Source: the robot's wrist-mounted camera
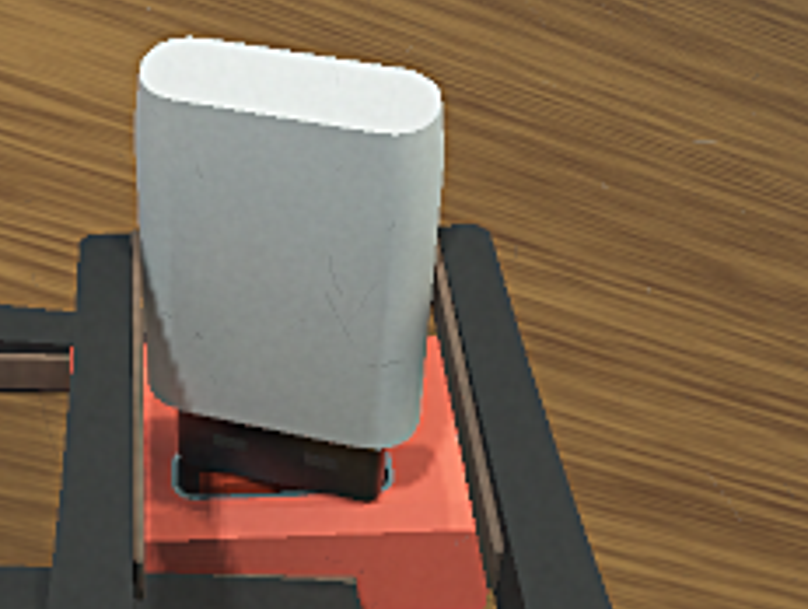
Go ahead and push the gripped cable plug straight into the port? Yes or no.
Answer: No. Roll the gripped cable plug 19° counterclockwise, as seen from its rear end. Then push it straight in.
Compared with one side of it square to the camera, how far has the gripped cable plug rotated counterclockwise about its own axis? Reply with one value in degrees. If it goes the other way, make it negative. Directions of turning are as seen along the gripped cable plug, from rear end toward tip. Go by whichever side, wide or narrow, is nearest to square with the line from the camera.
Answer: -13
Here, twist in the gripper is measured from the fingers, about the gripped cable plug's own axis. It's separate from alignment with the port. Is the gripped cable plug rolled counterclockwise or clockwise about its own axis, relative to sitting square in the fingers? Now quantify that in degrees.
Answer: Clockwise, 18°
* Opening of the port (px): [281, 470]
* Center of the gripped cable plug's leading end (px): [280, 465]
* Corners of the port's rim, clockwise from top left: [175, 453], [383, 445], [390, 489], [177, 496]
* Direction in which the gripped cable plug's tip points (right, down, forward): [0.02, 0.79, 0.61]
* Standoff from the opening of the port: 0.8 mm
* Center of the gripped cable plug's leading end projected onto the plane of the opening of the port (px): [280, 470]
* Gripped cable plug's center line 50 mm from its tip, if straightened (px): [293, 85]
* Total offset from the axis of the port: 0.2 mm
